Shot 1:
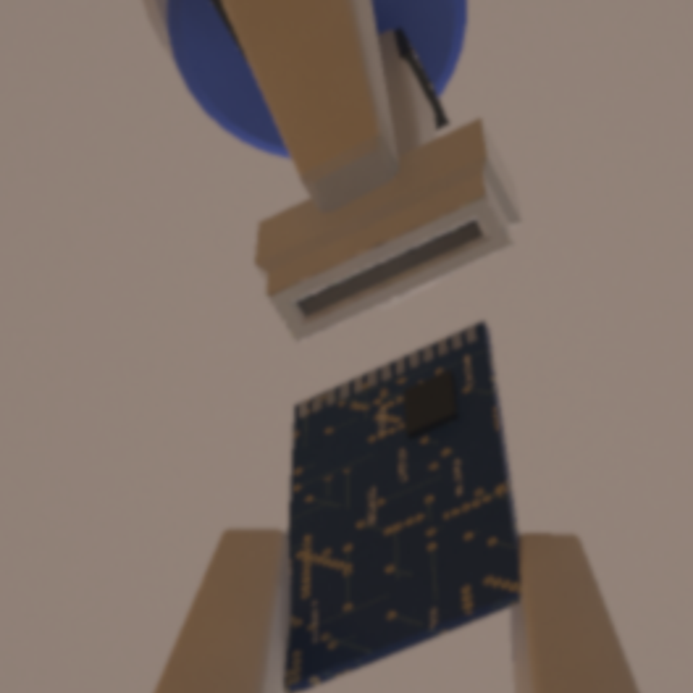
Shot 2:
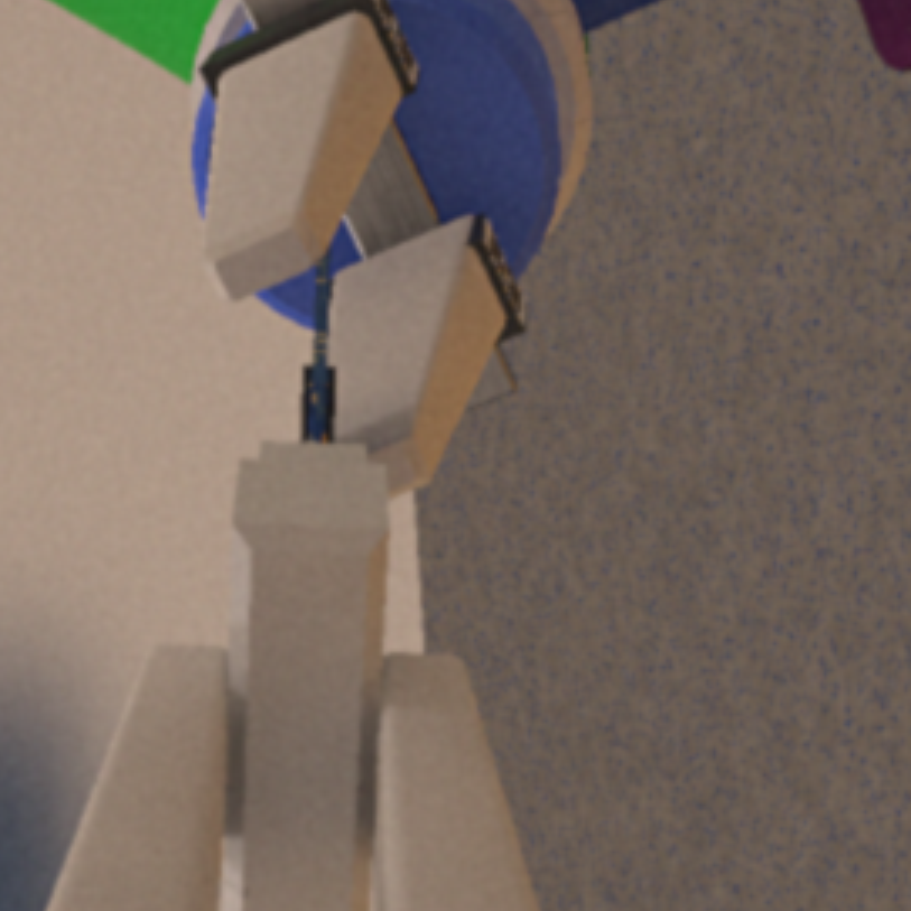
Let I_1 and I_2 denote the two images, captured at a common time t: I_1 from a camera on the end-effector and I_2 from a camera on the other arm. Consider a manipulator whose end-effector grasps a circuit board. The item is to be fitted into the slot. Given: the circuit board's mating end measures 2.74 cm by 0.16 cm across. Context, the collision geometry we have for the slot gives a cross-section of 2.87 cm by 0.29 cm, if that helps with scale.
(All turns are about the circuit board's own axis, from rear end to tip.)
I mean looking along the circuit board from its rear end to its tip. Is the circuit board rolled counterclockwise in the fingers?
Yes
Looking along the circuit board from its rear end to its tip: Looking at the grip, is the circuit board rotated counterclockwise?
Yes
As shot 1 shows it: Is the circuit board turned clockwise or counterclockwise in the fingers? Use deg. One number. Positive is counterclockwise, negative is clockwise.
28
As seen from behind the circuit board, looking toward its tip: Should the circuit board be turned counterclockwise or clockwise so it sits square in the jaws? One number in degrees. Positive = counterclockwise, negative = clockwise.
-28
